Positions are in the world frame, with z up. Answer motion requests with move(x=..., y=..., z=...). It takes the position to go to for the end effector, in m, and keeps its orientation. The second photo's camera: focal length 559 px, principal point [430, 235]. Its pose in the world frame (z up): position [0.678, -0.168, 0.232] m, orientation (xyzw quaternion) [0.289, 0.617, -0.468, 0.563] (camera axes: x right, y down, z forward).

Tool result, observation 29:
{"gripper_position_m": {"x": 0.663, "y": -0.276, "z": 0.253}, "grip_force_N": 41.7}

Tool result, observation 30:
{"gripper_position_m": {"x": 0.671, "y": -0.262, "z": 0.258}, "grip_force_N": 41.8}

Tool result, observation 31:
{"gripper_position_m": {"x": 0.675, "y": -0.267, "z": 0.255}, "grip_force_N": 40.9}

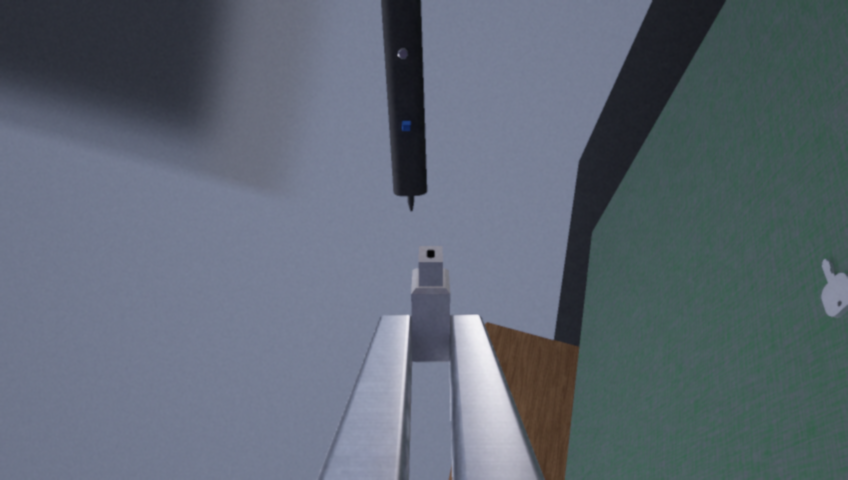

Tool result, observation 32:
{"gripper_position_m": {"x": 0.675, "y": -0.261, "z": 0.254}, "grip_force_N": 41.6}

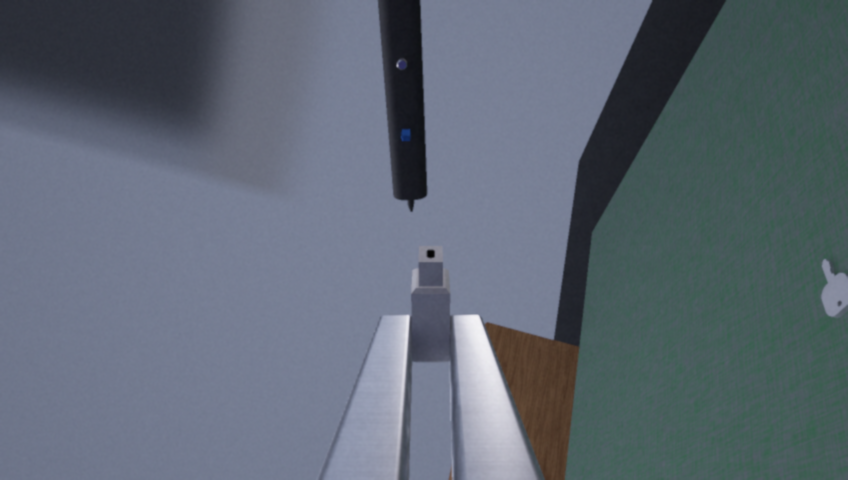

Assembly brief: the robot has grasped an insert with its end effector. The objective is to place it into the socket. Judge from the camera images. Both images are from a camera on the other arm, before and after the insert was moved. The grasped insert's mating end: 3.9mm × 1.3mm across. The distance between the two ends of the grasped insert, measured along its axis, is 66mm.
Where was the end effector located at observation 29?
{"x": 0.663, "y": -0.276, "z": 0.253}
